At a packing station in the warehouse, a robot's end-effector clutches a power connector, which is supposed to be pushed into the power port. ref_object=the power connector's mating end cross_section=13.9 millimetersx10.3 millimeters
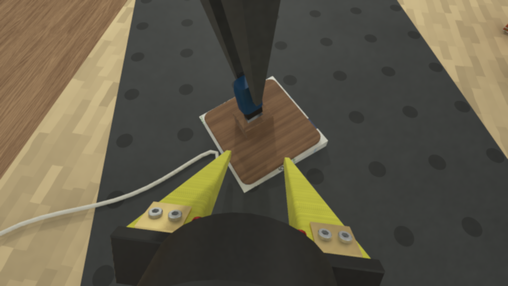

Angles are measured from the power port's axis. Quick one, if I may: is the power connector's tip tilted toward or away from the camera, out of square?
Toward
